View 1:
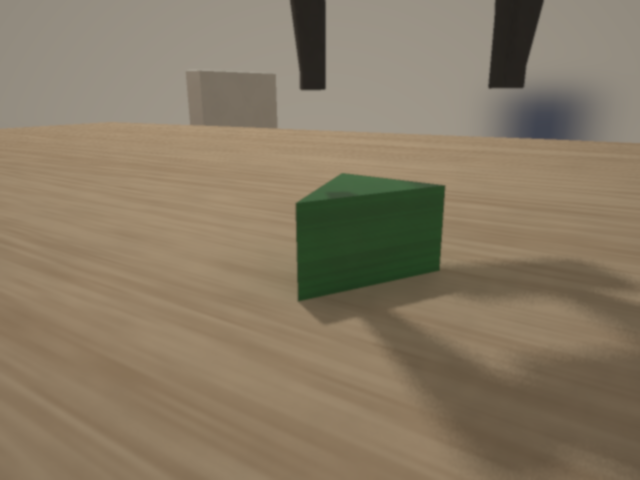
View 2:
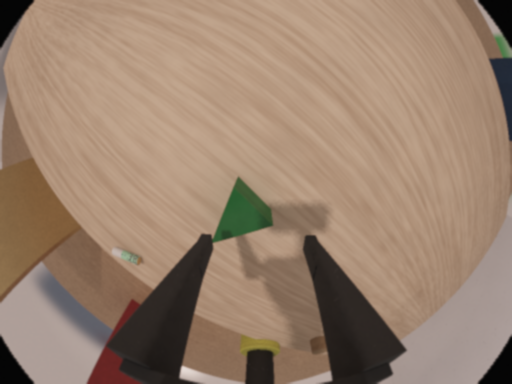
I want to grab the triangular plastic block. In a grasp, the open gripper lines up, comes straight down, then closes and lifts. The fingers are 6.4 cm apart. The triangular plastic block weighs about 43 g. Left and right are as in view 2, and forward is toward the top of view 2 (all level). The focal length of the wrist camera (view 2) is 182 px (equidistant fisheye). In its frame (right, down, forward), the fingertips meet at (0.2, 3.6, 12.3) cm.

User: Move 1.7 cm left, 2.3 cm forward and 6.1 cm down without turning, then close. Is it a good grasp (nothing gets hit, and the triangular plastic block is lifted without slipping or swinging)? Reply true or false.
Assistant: false
